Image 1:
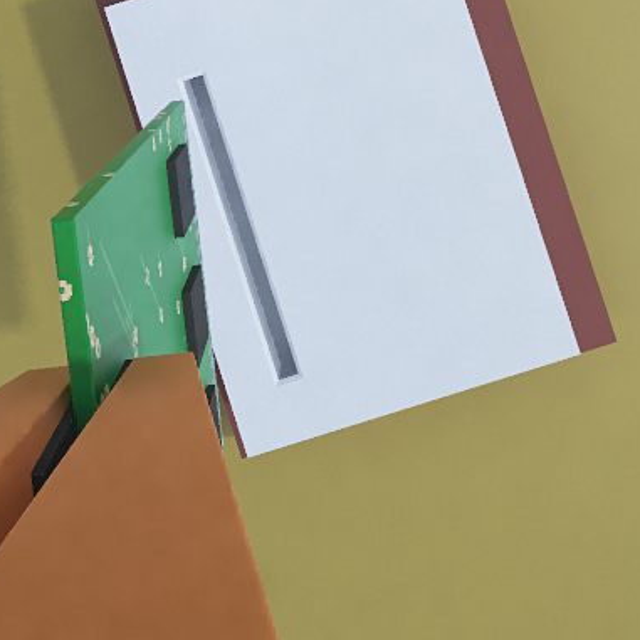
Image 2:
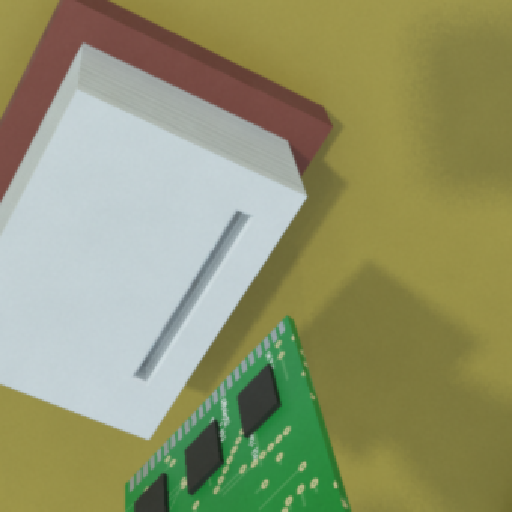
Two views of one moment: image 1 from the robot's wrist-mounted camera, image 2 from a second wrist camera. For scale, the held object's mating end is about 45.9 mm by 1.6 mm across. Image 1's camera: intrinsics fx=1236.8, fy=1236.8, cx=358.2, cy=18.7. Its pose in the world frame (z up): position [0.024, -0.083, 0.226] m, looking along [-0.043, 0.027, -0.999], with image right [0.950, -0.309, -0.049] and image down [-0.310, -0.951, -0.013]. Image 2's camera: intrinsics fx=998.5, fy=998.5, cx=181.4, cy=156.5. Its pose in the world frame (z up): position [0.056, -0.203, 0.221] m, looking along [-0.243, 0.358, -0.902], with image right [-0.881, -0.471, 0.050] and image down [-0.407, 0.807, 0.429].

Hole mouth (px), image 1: (239, 227)
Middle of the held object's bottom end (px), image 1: (199, 286)
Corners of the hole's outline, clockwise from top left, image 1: (181, 81), (201, 74), (298, 375), (278, 381)
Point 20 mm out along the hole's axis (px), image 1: (218, 250)
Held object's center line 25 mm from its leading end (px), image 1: (174, 351)
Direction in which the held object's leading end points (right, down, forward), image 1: [-0.03, -0.05, 1.00]
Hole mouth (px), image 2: (190, 301)
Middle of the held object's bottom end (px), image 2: (207, 403)
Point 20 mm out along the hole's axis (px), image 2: (196, 357)
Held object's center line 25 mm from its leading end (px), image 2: (217, 492)
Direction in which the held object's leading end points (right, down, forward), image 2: [-0.04, -0.33, 0.94]
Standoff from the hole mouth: 35.6 mm
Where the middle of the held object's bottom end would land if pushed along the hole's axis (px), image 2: (195, 296)
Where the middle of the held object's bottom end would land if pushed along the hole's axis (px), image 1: (241, 238)
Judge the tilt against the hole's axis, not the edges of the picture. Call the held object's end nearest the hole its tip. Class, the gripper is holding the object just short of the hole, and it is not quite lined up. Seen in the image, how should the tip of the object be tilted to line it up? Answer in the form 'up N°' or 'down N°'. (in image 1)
down 4°
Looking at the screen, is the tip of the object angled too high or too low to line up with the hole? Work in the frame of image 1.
Too high
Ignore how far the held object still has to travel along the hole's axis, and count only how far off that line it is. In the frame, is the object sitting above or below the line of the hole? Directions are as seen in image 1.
Below
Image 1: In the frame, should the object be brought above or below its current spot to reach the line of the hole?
Above
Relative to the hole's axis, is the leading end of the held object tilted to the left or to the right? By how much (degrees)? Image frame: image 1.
Left, 5°
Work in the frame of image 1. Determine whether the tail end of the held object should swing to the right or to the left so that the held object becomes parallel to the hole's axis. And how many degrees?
Left, 5°
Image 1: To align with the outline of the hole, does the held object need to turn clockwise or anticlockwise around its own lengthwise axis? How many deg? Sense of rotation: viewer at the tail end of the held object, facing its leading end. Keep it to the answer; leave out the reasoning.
Anticlockwise, 12°
